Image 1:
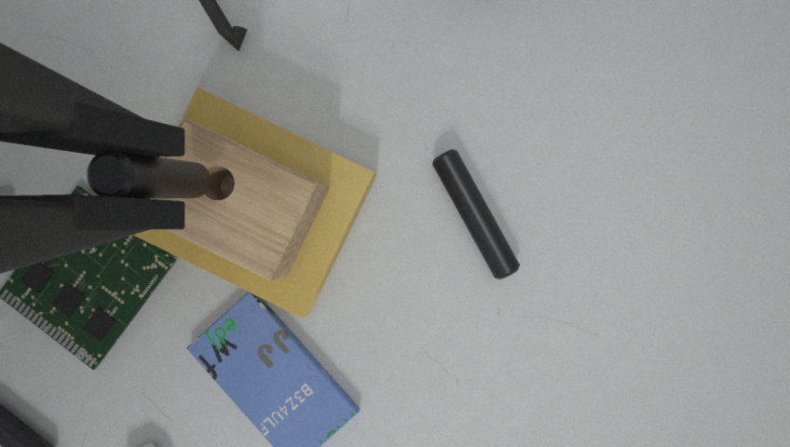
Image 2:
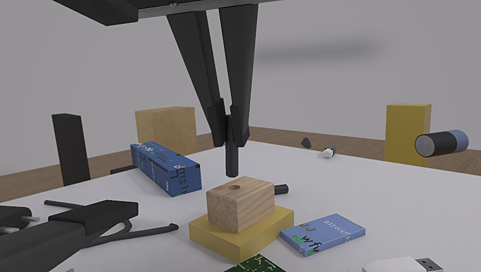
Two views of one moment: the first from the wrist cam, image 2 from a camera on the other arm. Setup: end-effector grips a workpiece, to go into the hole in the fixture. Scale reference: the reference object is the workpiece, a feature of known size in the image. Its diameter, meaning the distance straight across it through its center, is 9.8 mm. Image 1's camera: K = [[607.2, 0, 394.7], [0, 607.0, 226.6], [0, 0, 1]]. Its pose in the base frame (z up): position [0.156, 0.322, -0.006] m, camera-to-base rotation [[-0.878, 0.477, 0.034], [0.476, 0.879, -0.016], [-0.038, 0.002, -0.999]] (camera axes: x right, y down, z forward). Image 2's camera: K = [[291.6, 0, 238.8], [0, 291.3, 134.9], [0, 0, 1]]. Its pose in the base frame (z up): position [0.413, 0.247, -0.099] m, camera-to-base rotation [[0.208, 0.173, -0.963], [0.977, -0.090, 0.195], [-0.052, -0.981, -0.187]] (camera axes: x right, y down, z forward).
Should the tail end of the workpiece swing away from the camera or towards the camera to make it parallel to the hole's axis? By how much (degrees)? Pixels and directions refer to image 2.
1° away
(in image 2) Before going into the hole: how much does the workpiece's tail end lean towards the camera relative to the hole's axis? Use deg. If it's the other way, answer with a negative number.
1
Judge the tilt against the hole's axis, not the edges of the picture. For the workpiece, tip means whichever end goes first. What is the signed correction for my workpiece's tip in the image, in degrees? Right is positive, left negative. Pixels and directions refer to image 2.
3°
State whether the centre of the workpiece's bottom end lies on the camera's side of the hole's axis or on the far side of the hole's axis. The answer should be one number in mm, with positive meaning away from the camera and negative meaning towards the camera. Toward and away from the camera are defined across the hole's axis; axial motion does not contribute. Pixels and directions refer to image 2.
-2.7
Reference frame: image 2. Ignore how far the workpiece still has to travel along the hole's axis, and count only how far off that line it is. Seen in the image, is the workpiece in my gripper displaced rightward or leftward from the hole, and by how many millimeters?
Leftward, 1.0 mm
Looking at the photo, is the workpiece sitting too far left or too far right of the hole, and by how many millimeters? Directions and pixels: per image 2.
Too far left, 1.0 mm
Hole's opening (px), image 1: [217, 183]
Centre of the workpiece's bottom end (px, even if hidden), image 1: [194, 180]
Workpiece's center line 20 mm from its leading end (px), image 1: [164, 178]
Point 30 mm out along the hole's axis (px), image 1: [176, 174]
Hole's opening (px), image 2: [234, 187]
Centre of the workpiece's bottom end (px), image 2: [232, 175]
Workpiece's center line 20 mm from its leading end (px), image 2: [231, 150]
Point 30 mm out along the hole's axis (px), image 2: [231, 149]
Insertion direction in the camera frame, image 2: [0.05, 0.98, 0.19]
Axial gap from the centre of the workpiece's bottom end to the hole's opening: 10.3 mm
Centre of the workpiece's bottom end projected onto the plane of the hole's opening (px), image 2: [232, 188]
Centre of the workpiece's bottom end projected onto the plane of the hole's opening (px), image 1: [207, 183]
